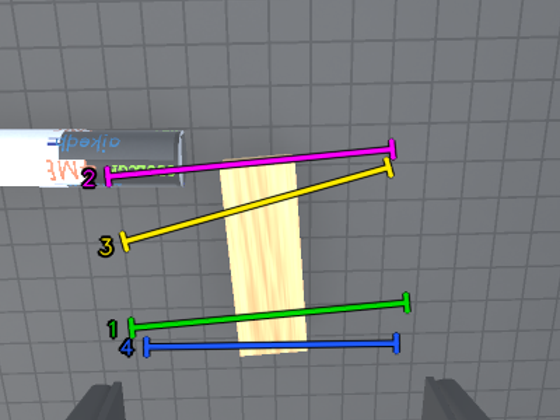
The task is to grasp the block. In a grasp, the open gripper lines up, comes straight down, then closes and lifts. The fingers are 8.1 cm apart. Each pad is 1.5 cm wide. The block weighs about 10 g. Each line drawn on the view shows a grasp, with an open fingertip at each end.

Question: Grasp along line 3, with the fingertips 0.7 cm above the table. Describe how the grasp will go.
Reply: It's held firmly, and lifts cleanly.
